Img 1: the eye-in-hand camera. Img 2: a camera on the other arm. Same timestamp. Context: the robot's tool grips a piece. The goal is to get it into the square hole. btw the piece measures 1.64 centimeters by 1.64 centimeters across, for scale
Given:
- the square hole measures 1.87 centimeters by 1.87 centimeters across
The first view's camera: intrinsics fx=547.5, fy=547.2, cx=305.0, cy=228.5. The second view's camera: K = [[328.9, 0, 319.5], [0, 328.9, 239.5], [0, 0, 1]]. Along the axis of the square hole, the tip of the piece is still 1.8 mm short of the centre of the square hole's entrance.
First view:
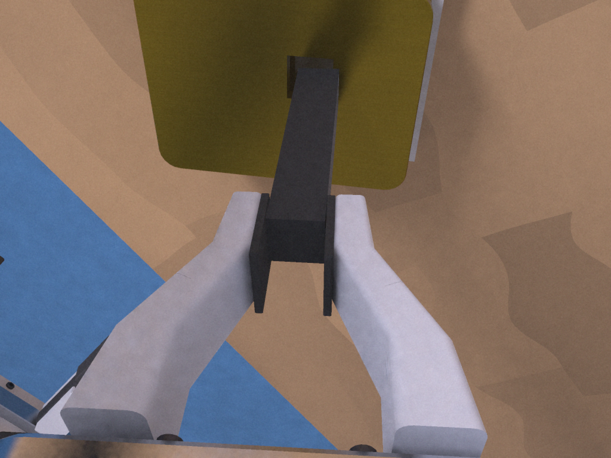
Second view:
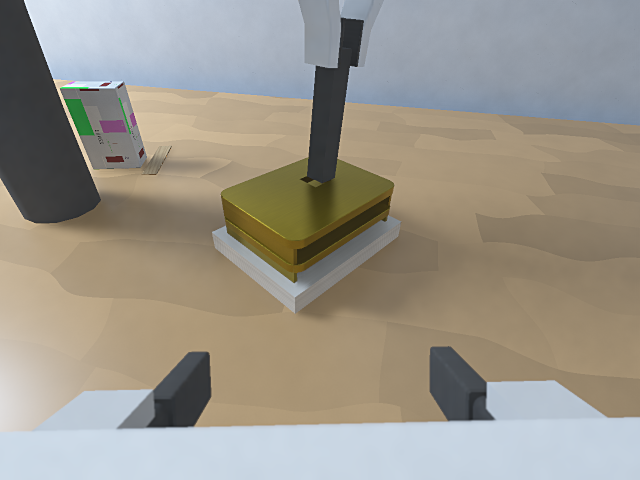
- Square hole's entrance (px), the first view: x=309, y=79
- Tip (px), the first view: x=318, y=87
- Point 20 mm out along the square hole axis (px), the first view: x=302, y=101
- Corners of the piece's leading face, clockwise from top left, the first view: x=298, y=67, x=339, y=69, x=338, y=105, x=299, y=104
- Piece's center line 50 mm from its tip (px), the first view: x=308, y=156
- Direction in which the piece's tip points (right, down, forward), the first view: [0.09, -0.66, 0.74]
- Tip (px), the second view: x=320, y=177
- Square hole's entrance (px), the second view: x=315, y=179
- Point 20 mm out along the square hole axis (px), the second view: x=316, y=156
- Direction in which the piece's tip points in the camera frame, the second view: [-0.10, 0.80, 0.59]
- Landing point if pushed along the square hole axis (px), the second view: x=320, y=178
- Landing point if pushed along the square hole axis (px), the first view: x=319, y=85
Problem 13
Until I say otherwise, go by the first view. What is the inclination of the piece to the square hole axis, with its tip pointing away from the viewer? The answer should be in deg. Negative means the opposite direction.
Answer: -0.8
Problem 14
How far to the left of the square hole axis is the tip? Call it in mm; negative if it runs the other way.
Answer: -4.5
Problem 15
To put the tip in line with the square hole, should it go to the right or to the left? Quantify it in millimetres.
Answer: Left, 4.5 mm
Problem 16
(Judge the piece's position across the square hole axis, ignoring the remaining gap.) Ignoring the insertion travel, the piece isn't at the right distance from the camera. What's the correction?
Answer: Bring it closer to the camera.
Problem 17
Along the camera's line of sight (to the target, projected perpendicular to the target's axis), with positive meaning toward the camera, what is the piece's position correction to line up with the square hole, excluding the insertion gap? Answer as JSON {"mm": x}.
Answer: {"mm": 1.2}
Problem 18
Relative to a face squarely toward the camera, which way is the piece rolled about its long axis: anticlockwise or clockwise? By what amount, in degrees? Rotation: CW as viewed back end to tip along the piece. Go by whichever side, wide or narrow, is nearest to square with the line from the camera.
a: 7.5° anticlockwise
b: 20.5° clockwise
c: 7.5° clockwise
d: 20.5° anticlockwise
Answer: a
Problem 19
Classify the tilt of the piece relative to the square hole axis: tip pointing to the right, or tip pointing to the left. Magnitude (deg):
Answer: Left, 3.8°
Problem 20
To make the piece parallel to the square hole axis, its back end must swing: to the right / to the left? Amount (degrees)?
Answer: Left, 3.8°
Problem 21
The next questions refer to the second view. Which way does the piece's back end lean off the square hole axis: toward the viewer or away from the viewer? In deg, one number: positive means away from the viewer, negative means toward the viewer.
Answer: +1.4
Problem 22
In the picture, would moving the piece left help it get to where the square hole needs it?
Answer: Yes
